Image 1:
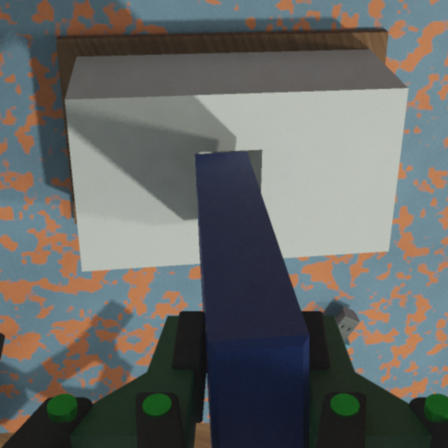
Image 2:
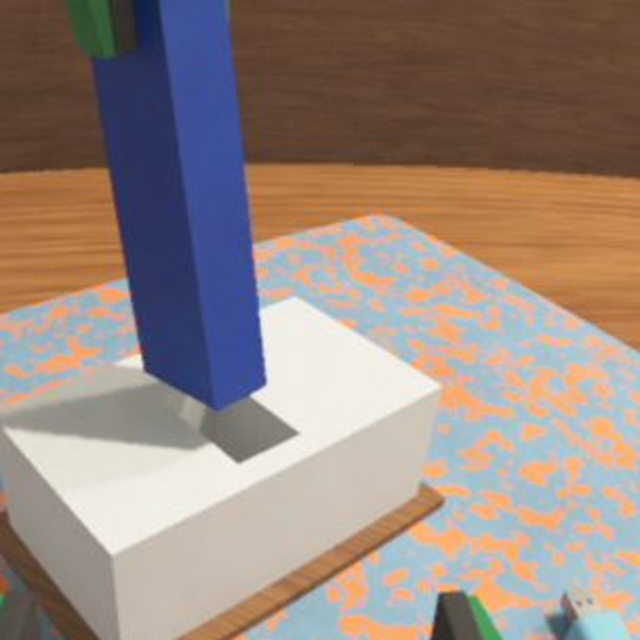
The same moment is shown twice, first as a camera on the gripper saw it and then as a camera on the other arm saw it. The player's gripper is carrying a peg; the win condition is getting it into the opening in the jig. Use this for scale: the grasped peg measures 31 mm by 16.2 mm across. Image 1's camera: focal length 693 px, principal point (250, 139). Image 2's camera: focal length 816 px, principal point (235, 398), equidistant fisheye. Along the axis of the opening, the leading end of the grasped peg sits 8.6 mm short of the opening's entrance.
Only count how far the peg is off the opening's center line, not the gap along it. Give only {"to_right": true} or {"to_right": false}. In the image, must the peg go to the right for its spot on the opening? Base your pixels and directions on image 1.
{"to_right": true}
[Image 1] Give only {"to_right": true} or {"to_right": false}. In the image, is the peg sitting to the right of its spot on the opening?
{"to_right": false}
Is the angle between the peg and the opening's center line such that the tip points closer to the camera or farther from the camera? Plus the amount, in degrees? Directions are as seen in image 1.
farther, 10 deg
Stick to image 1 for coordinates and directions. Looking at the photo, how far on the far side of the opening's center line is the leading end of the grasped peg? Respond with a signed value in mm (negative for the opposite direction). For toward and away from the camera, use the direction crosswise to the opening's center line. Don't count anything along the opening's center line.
-5.7
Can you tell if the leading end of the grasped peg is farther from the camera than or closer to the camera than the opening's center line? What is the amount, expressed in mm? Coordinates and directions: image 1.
closer, 5.7 mm
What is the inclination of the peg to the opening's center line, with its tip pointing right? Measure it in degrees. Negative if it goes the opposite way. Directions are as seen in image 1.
1
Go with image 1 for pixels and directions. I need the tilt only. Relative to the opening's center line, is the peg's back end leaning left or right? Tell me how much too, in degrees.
left, 1 deg
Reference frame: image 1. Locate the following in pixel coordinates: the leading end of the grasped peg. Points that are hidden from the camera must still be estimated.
(222, 198)
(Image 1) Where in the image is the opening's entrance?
(230, 198)
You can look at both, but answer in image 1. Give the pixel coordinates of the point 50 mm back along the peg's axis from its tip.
(234, 266)
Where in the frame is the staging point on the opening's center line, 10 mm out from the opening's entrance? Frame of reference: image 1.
(234, 214)
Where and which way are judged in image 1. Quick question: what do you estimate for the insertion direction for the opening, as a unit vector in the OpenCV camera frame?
[-0.14, -0.42, 0.90]
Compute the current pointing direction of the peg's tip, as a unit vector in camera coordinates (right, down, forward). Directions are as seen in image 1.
[-0.10, -0.25, 0.96]
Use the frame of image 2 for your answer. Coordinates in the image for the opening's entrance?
(226, 414)
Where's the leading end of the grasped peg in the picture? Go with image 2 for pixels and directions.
(204, 382)
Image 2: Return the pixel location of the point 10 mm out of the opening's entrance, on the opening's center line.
(227, 382)
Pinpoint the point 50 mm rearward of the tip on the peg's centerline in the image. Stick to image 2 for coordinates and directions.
(176, 191)
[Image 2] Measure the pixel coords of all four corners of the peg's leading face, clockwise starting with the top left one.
(150, 375), (192, 356), (261, 389), (217, 411)
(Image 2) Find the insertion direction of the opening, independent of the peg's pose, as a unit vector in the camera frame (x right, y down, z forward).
[-0.04, 0.81, 0.58]
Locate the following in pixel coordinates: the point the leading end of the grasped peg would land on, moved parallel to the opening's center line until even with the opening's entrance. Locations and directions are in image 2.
(203, 409)
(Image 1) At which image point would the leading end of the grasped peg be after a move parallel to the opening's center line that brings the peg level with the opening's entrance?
(219, 185)
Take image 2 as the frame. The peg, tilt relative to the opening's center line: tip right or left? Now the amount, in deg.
right, 8 deg
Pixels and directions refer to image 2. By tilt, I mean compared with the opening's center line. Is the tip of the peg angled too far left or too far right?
Too far right
